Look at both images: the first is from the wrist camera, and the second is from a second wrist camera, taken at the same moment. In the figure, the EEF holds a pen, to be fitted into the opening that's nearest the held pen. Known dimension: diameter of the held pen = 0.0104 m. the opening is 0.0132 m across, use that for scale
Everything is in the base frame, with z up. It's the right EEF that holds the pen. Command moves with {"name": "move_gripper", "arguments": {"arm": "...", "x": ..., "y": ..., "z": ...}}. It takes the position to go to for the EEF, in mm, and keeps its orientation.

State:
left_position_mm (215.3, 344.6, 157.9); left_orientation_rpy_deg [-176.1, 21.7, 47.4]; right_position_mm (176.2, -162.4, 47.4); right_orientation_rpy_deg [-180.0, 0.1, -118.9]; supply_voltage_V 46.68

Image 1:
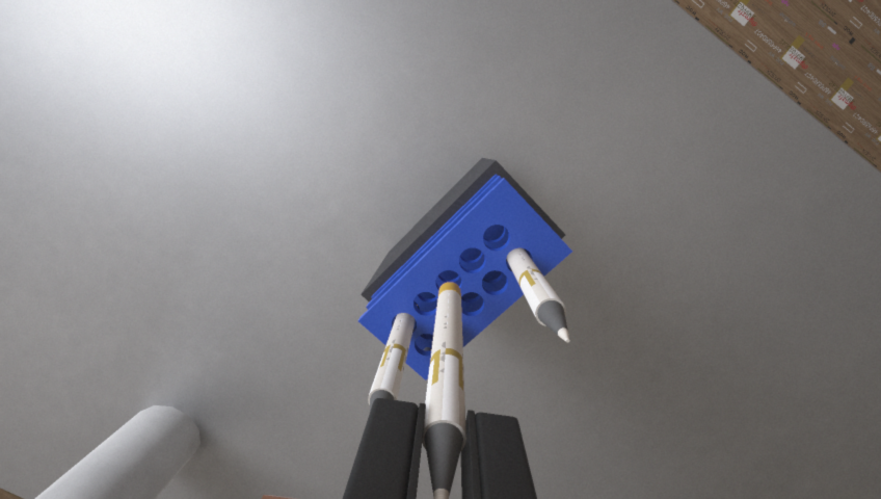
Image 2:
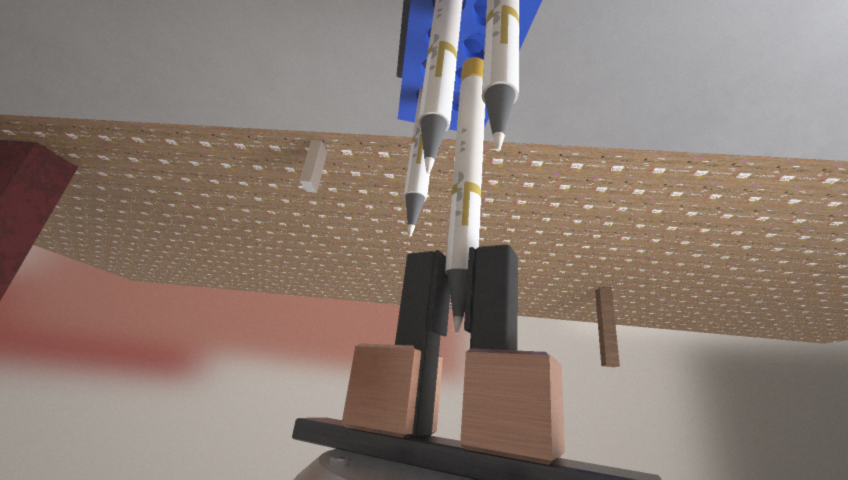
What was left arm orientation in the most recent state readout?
[-176.1, 21.7, 47.4]
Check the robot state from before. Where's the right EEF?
(176.2, -162.4, 47.4)
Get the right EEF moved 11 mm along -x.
{"name": "move_gripper", "arguments": {"arm": "right", "x": 165.2, "y": -162.4, "z": 47.4}}
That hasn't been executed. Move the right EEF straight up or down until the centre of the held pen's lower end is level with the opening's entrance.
{"name": "move_gripper", "arguments": {"arm": "right", "x": 176.2, "y": -162.4, "z": 35.9}}
